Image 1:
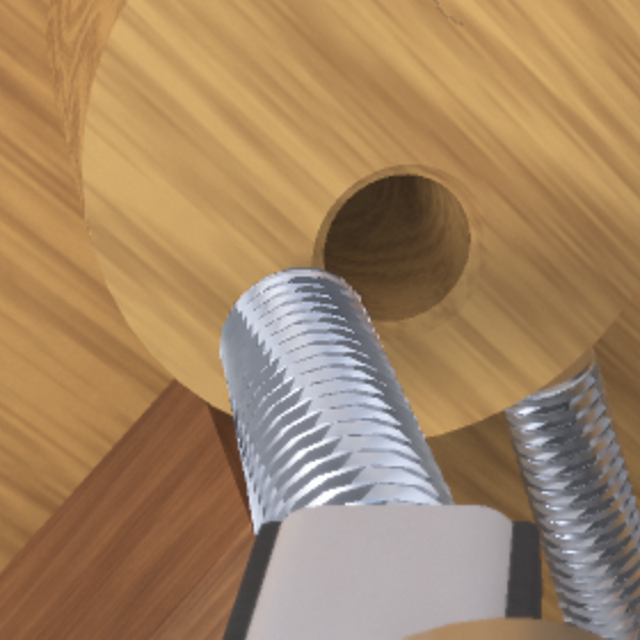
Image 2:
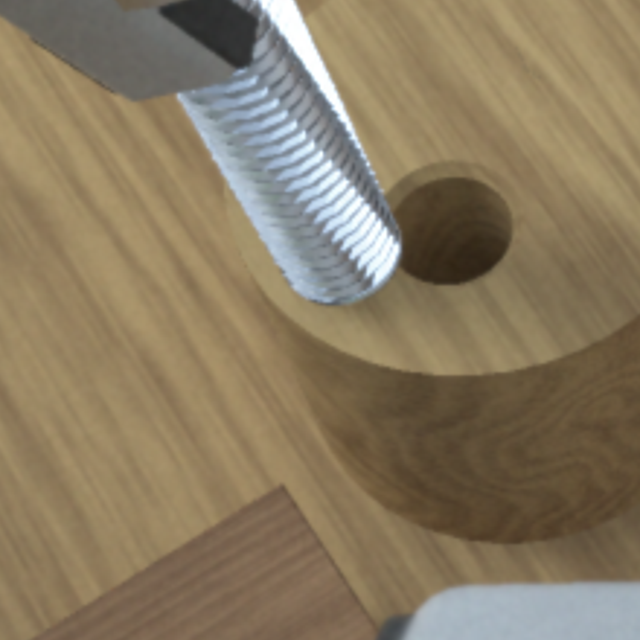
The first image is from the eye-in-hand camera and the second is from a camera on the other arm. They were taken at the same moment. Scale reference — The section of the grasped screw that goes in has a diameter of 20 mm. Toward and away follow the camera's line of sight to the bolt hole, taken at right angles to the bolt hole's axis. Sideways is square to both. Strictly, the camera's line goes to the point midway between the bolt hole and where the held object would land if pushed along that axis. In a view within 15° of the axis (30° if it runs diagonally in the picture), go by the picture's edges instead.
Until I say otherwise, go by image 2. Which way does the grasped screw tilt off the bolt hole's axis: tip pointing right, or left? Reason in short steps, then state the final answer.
Tip at (344, 256)
30 mm back along its center line: (291, 156)
If it were straight, that would be at (308, 157)
The difference has a component of 16.3 px left
At about 6.85 px/mm, that's 16.3 / 6.85 = 2.4 mm
Its back end leans asin(2.4 / 30) = 5° that way, so its tip points right
Answer: right
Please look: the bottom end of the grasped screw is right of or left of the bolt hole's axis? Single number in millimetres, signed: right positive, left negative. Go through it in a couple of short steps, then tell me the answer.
Tip at (344, 256), bolt hole at (449, 224)
Gap along the axis ≈ 0.9 mm
Pushed straight in, it lands at (345, 259)
Its miss has a component of 109.1 px left
Scale that way ≈ 6.23 px/mm
Offset = 109.1 / 6.23 = 17.5 mm
Answer: -17.5
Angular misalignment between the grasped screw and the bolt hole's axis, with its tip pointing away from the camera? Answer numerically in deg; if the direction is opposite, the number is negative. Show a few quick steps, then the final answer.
Tip at (344, 256)
30 mm back along its center line: (291, 156)
If it were straight, that would be at (308, 157)
The difference has a component of 6.4 px away from the camera
At about 5.55 px/mm, that's 6.4 / 5.55 = 1.2 mm
Its back end leans asin(1.2 / 30) = 2° that way, so its tip points toward the camera
Answer: -2
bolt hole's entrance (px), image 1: (402, 253)
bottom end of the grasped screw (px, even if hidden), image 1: (295, 336)
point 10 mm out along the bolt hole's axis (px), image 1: (425, 280)
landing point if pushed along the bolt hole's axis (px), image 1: (293, 333)
